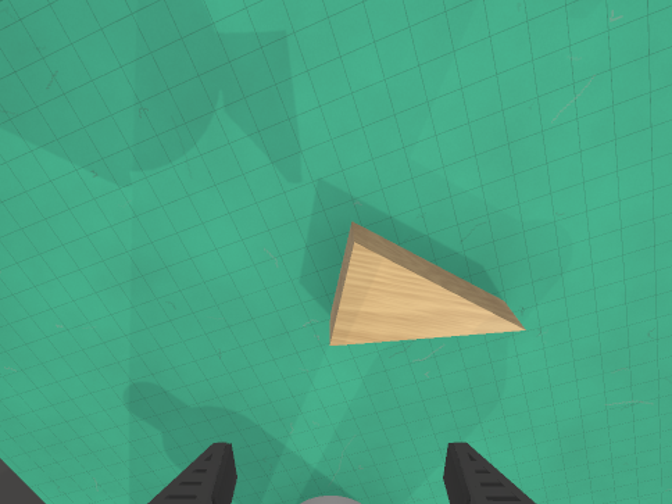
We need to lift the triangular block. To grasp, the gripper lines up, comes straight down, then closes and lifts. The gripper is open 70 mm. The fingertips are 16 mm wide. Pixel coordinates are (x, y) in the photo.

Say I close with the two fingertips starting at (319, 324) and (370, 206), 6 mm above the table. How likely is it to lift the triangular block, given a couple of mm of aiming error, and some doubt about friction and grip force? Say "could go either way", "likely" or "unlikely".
could go either way
